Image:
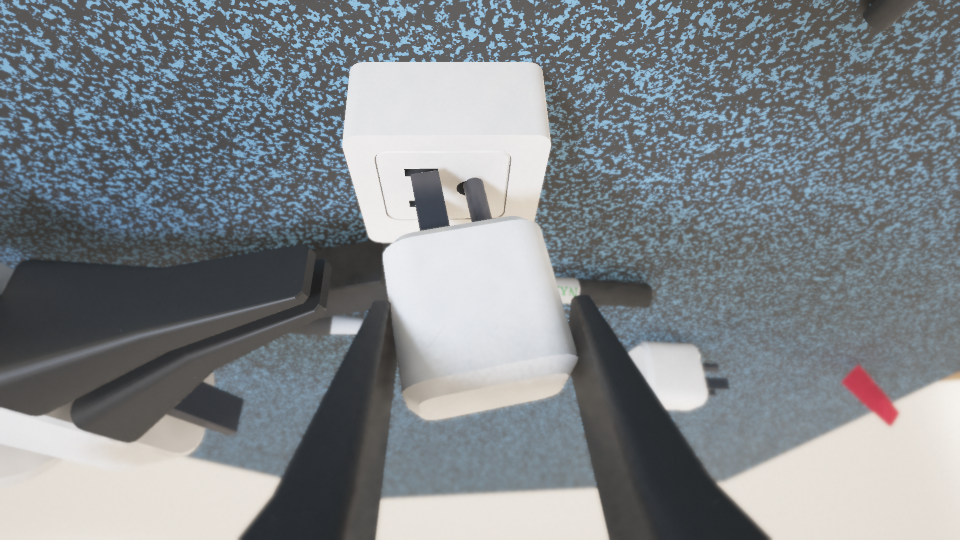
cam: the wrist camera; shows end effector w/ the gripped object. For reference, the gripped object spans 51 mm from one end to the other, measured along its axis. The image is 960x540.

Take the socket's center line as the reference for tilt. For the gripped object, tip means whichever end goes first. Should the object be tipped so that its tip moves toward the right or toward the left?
Its tip should move toward the right.
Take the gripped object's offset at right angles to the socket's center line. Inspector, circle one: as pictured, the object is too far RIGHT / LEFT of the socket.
Right
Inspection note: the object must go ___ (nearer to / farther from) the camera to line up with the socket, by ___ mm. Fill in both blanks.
Farther from, 3.0 mm
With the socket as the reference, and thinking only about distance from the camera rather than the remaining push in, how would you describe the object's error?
Closer to the camera than the target
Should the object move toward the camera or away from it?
away
